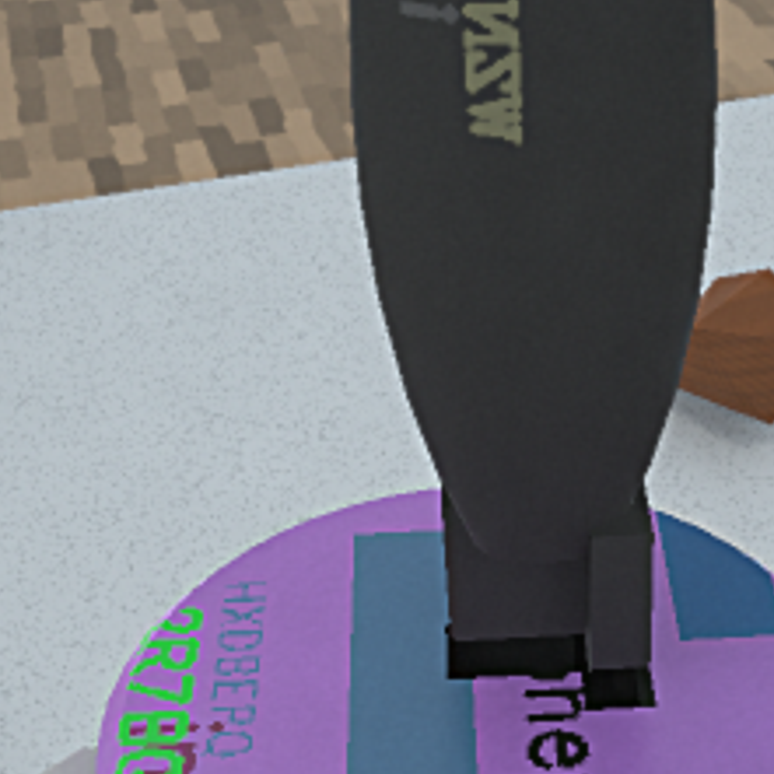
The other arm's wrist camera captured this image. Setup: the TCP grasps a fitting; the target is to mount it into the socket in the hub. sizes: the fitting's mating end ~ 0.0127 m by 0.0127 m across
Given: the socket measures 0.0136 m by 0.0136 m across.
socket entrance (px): [546, 646]
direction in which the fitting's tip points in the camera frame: [0.00, 0.76, 0.65]
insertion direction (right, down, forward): [0.00, 0.76, 0.65]
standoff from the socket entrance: 2.9 mm
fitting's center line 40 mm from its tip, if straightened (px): [530, 12]
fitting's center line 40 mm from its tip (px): [530, 12]
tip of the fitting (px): [545, 613]
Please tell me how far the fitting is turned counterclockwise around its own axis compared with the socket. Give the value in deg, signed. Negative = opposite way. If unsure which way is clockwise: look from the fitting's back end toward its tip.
0.0
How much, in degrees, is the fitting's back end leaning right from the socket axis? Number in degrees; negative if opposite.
0.0
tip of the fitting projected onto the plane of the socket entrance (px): [546, 646]
